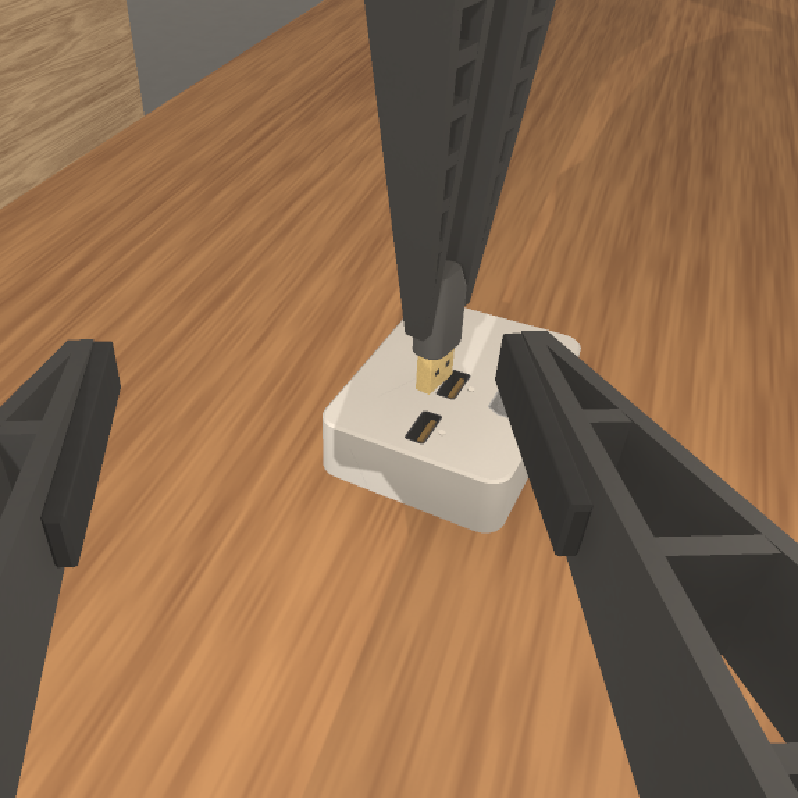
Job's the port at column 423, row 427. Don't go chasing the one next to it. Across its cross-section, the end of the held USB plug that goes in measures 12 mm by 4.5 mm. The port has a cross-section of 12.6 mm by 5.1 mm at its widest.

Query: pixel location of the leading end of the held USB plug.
[434, 382]

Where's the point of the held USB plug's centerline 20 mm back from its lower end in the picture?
[438, 320]

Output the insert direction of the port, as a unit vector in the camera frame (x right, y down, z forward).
[0.04, 0.78, 0.63]

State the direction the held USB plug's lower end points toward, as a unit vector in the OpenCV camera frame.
[0.04, 0.80, 0.60]

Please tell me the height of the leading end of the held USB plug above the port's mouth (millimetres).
9.4 mm

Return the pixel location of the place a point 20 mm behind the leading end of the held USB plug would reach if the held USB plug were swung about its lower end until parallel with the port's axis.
[439, 321]

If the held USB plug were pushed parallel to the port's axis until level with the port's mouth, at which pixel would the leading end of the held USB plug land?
[431, 408]

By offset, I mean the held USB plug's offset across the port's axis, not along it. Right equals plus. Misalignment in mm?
1.8 mm

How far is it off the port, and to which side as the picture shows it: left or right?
1.8 mm to the right

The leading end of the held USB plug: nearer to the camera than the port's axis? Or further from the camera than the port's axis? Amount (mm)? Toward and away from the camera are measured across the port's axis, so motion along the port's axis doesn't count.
further, 8.4 mm

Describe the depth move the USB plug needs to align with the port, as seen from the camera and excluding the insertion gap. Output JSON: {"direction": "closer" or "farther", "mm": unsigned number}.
{"direction": "closer", "mm": 8.4}

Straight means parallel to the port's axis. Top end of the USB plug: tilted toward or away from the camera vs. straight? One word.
away

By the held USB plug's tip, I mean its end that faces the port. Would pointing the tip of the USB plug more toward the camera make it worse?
Yes

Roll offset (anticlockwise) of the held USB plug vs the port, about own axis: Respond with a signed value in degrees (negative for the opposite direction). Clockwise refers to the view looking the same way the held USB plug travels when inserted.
-9
